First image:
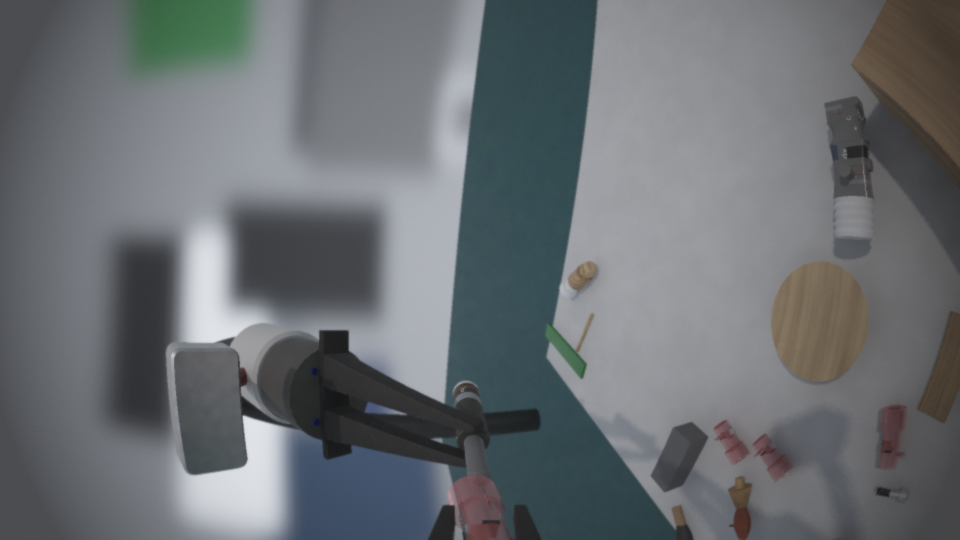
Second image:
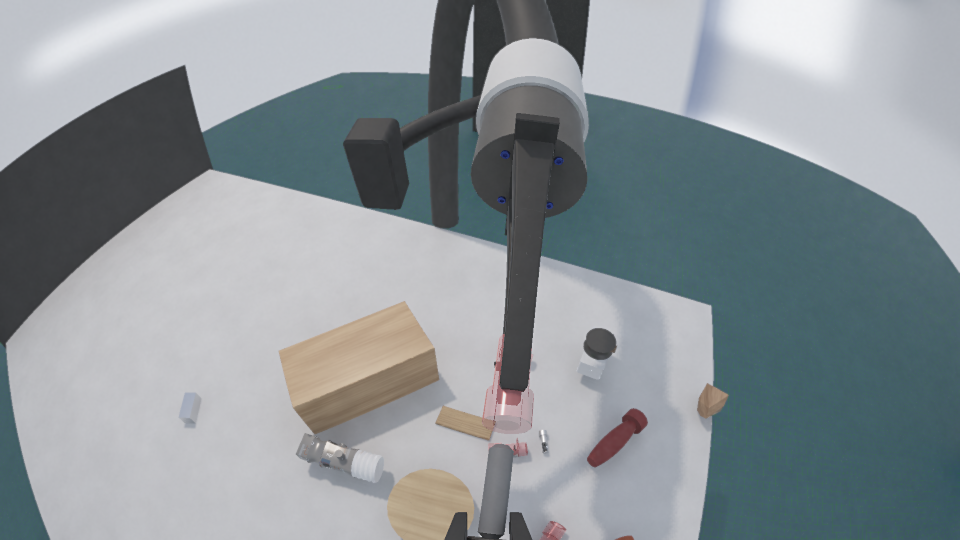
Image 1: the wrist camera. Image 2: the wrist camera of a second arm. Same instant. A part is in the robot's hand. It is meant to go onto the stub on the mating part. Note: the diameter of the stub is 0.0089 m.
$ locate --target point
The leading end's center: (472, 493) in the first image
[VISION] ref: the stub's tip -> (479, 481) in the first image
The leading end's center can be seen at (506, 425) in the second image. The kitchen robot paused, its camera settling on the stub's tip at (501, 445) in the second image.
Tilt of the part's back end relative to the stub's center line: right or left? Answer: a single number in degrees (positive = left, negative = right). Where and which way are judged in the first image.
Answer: -7
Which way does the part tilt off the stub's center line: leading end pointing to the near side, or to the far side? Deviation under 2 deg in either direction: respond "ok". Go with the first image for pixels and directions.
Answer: ok
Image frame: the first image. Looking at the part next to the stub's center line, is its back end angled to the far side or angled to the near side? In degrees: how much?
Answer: Far side, 1 deg
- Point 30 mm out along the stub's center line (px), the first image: (488, 531)
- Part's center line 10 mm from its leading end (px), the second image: (509, 401)
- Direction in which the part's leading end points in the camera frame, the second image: [-0.12, 0.68, -0.72]
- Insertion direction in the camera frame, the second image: [-0.12, 0.76, -0.64]
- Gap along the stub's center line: 6.8 mm
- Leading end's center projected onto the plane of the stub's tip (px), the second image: (504, 443)
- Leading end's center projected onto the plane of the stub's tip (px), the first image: (470, 483)
